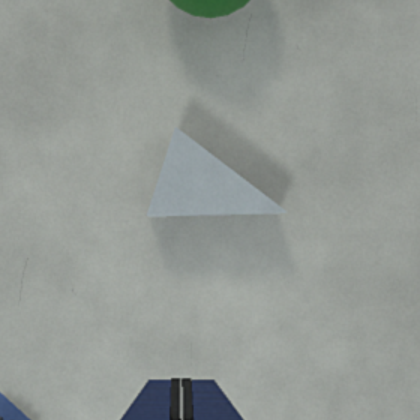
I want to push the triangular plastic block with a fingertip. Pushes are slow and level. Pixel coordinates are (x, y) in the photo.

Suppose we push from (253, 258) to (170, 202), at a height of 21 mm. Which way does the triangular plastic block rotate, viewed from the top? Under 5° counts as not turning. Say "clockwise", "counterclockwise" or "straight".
clockwise
